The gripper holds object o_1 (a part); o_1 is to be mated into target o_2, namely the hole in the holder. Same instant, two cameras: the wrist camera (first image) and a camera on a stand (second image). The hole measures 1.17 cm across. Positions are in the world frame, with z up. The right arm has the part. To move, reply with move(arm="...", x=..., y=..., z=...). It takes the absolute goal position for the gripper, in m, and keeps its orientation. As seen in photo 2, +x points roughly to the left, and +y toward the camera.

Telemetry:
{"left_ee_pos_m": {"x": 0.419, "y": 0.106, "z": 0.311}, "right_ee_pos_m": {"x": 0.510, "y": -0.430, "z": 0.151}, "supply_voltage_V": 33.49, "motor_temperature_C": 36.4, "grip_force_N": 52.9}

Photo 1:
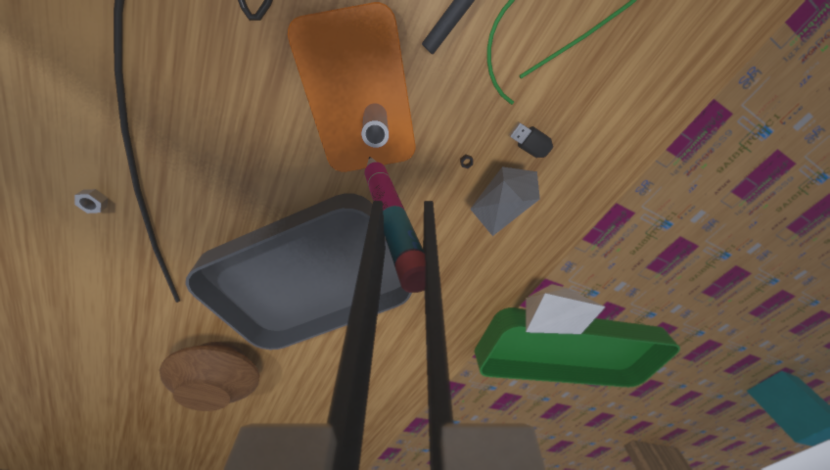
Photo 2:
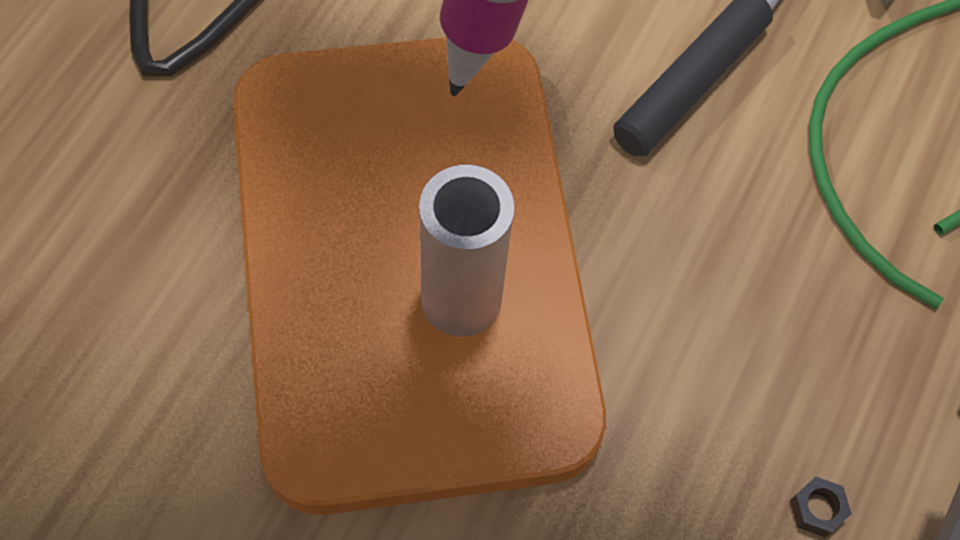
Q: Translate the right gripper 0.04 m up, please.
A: move(arm="right", x=0.510, y=-0.430, z=0.191)
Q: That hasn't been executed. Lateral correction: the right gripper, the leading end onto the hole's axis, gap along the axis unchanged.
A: move(arm="right", x=0.507, y=-0.430, z=0.151)
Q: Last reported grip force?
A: 52.9 N
